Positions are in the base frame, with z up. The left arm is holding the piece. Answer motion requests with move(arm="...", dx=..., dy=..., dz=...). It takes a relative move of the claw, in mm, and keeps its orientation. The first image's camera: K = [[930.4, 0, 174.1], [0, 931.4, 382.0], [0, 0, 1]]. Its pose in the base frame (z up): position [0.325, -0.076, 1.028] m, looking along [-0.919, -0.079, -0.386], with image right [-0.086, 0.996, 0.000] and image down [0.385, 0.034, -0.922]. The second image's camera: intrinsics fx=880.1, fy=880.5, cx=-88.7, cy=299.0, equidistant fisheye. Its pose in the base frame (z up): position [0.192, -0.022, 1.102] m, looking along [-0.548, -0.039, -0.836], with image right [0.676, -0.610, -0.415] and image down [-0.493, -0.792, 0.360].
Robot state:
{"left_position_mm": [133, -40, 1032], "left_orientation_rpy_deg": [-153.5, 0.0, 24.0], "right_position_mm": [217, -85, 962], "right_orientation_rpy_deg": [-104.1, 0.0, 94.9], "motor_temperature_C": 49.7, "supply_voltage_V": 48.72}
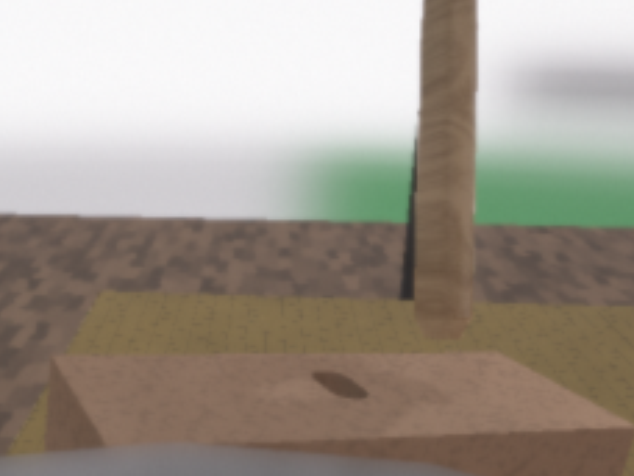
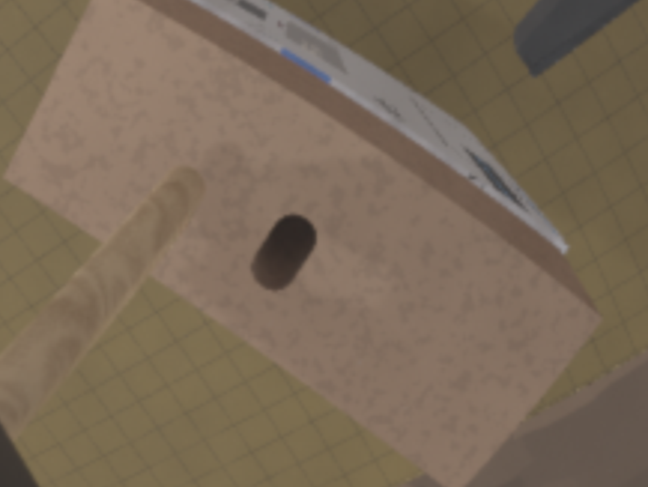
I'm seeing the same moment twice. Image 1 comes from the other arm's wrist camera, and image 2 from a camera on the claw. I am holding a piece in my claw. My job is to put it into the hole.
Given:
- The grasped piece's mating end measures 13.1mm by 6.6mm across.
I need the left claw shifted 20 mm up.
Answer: move(arm="left", dx=0, dy=0, dz=20)
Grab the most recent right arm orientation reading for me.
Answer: [-104.1, 0.0, 94.9]
